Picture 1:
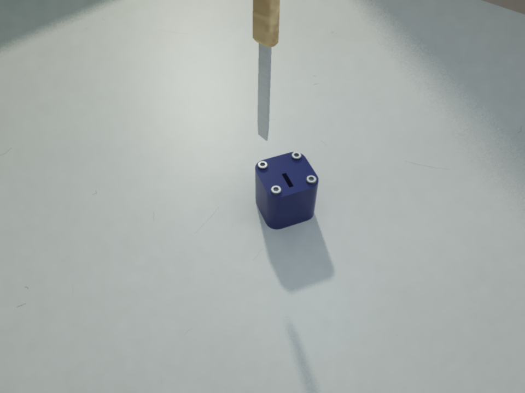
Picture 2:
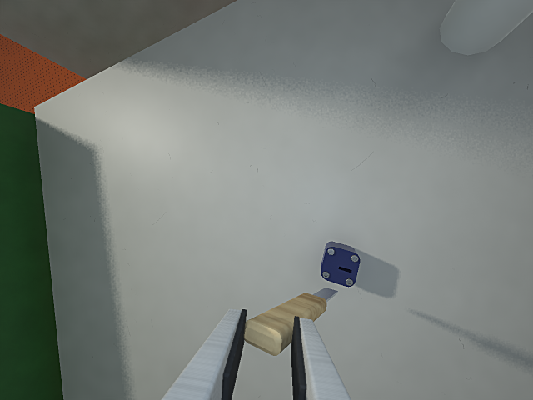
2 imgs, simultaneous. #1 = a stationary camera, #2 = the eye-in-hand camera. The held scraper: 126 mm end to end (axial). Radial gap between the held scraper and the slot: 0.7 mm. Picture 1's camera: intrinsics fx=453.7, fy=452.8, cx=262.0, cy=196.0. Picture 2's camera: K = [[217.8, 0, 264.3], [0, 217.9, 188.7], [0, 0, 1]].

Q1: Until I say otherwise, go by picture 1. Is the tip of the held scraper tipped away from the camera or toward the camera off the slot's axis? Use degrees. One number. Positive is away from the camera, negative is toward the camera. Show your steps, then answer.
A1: Tip at (262, 137)
50 mm back along its center line: (264, 49)
If it were straight, that would be at (262, 62)
The difference has a component of 16.2 px away from the camera
At about 1.11 px/mm, that's 16.2 / 1.11 = 14.6 mm
Its rear end leans asin(14.6 / 50) = 17° that way, so its tip points toward the camera
Final answer: -17
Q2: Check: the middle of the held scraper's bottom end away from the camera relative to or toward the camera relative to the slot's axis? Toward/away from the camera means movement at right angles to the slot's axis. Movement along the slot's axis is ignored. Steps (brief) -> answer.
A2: Picture 1: tip at (262, 137), slot at (287, 180)
Picture 2: tip at (332, 289), slot at (345, 269)
Let g be the gap along the axis, d the offset away from picture 1's camera, and s the offset to the right in picture 1
s ≈ -15.7 mm
In picture 1 it looks 23.8 mm out along the axis: 0.67 g + 0.74 d + 0.03 s = 23.8
In picture 2 it looks 14.0 mm out along the axis: 0.27 g - 0.75 d - 0.6 s = 14.0
Solving: g = 30.7 mm, d = 5.0 mm
Final answer: away
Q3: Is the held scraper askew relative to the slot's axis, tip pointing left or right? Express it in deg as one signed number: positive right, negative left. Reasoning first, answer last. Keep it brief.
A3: Tip at (262, 137)
50 mm back along its center line: (264, 49)
If it were straight, that would be at (262, 62)
The difference has a component of 0.9 px right
At about 1.97 px/mm, that's 0.9 / 1.97 = 0.5 mm
Its rear end leans asin(0.5 / 50) = 1° that way, so its tip points left
Final answer: -1
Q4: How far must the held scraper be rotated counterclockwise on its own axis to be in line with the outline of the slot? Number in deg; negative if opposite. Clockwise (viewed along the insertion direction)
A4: -7
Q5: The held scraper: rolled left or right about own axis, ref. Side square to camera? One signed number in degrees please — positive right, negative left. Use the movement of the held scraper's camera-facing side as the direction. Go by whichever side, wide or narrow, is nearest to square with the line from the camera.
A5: 29
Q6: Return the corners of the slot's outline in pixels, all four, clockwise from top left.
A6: (281, 174), (285, 172), (293, 186), (289, 187)
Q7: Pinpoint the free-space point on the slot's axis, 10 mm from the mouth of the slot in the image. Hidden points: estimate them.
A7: (288, 169)
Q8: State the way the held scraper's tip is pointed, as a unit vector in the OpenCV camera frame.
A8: [-0.02, 0.84, 0.54]
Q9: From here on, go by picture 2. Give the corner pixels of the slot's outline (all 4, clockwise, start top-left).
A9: (339, 266), (352, 270), (351, 273), (338, 269)
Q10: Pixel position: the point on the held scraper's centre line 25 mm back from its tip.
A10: (325, 294)
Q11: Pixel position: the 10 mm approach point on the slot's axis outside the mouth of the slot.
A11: (346, 272)
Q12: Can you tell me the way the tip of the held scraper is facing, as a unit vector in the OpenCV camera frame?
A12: [0.48, 0.24, 0.84]
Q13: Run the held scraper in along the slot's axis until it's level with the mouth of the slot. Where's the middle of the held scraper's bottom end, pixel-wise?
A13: (331, 278)
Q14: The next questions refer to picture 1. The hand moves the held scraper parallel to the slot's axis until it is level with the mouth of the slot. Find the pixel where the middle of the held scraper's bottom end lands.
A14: (262, 173)
